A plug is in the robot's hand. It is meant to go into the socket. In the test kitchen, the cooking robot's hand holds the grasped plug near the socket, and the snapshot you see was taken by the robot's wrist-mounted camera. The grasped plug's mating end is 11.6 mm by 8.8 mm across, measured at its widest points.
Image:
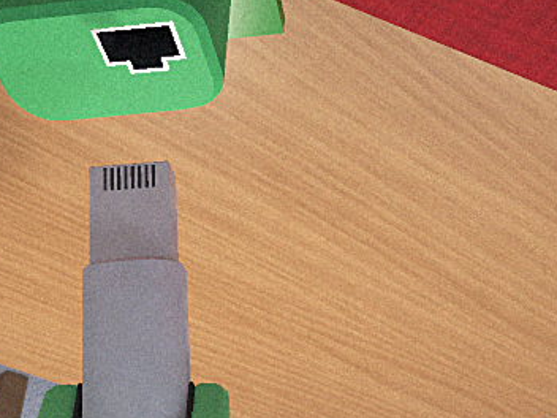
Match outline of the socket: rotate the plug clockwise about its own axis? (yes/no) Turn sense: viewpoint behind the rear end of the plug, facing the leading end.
No

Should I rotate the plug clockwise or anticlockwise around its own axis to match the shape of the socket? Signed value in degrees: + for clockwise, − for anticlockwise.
-7.6

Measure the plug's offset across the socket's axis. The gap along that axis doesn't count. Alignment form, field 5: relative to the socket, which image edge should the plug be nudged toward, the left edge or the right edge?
Left edge

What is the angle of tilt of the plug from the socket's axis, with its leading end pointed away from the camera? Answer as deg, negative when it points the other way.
-16.7

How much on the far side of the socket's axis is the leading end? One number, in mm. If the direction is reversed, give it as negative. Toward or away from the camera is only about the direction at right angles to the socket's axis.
+5.2

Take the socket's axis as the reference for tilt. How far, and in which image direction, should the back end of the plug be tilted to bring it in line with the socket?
9.4° to the left

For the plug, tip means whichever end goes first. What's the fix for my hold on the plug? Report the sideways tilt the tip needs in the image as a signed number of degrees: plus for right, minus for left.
9.4°

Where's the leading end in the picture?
(133, 170)

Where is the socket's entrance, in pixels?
(139, 44)

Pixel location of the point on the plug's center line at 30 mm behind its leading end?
(137, 372)

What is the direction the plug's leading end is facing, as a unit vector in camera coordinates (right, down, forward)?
[-0.09, -0.95, 0.31]

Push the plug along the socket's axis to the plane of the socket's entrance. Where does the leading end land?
(149, 68)
